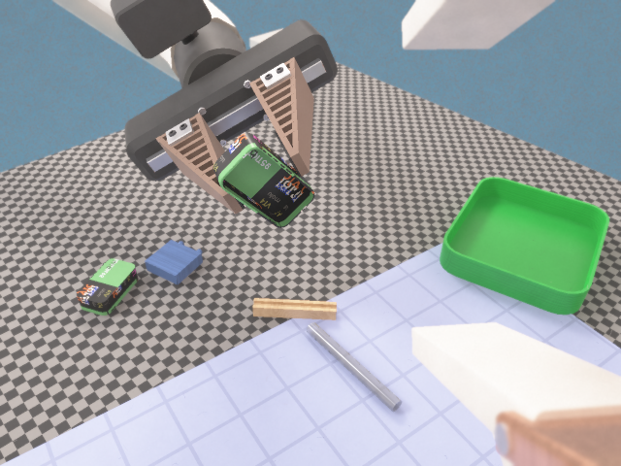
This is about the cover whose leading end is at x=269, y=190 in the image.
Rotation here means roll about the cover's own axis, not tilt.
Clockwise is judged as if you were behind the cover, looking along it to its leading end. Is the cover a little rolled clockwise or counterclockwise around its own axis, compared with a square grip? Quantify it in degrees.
clockwise, 16°
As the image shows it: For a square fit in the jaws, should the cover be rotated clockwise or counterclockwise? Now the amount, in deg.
clockwise, 16°
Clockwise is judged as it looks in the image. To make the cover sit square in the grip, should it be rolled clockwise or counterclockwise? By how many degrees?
clockwise, 16°
